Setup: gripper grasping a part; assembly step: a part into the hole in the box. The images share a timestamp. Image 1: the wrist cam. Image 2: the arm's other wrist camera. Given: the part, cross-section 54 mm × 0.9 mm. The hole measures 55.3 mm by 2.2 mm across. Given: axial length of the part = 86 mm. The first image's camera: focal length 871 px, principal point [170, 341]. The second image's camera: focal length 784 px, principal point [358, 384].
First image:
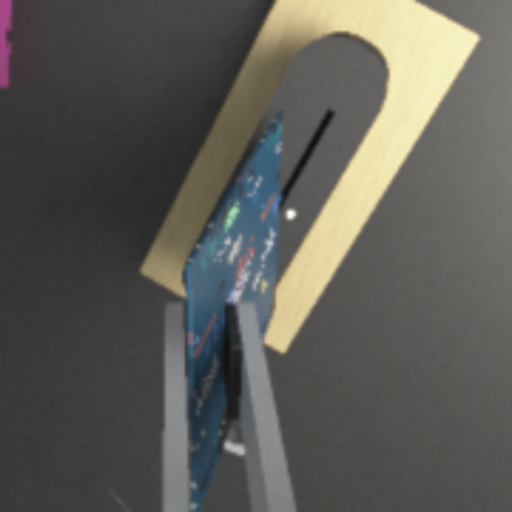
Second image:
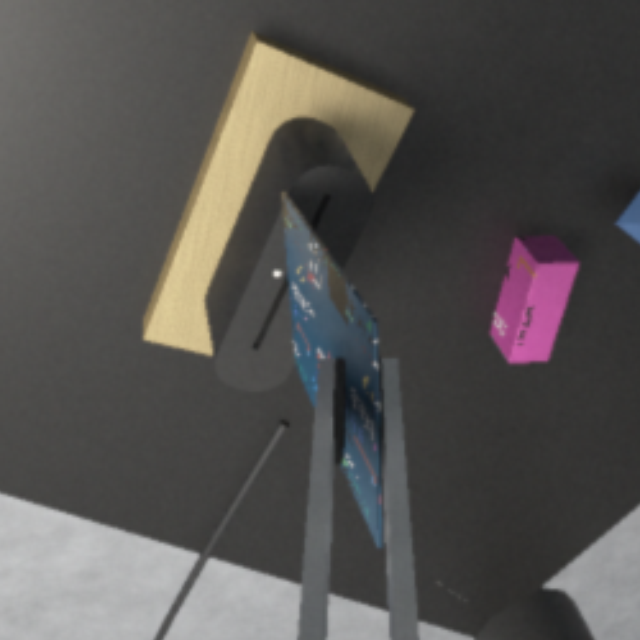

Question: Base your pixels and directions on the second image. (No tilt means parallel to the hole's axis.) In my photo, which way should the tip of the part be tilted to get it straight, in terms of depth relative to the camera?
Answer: Toward the camera
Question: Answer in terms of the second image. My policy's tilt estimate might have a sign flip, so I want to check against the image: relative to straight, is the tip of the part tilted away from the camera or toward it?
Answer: The tip is tilted away from the camera.
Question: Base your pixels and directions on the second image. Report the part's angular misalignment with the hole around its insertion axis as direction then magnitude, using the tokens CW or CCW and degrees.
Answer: CCW 26
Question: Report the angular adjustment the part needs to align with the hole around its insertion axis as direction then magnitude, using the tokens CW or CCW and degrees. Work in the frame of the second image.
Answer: CW 26
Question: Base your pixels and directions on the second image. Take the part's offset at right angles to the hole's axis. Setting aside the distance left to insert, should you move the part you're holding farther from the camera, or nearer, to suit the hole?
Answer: Farther
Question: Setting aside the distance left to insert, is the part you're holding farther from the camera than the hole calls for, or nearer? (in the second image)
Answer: Nearer
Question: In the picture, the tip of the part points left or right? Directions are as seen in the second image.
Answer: left
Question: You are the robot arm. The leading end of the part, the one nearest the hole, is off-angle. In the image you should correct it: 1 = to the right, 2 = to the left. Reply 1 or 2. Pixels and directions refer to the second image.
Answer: 1
